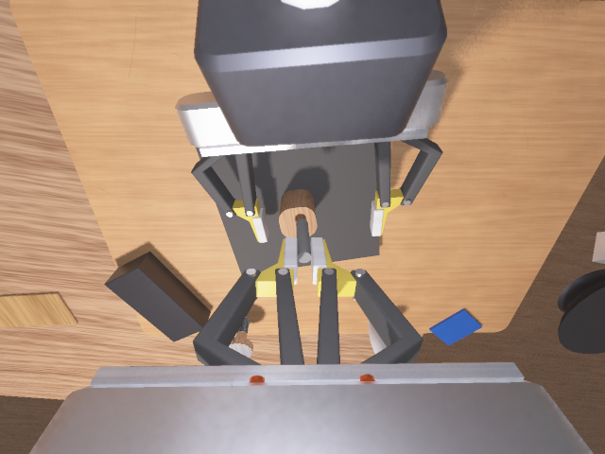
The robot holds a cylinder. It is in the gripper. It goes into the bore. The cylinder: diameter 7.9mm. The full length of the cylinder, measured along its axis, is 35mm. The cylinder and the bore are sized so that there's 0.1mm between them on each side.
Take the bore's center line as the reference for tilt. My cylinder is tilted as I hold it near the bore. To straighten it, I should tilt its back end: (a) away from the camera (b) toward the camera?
b
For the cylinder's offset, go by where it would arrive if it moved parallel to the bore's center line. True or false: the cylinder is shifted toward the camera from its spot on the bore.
True
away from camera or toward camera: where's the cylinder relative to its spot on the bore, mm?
toward camera, 9.7 mm
